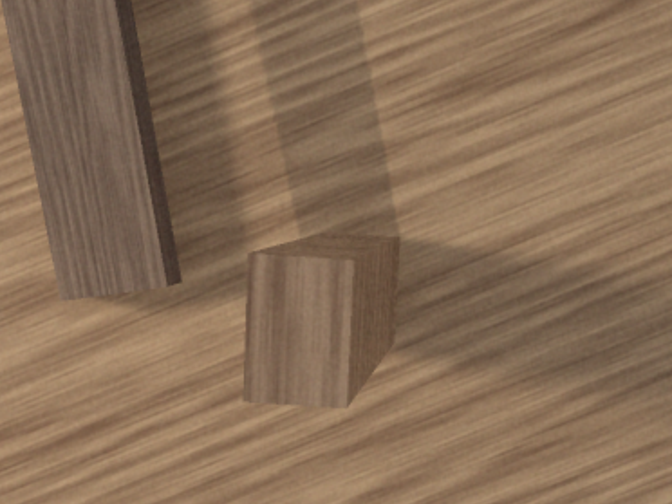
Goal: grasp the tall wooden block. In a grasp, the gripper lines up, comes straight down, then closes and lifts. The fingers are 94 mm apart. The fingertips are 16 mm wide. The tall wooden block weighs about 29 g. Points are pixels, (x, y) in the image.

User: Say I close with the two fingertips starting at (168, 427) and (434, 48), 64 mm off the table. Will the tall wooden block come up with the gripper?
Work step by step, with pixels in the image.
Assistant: Way in: clear.
The fingers overlap it by 32 mm from their tips.
They only catch its edge, so the first finger pushes it aside.
Answer: No.
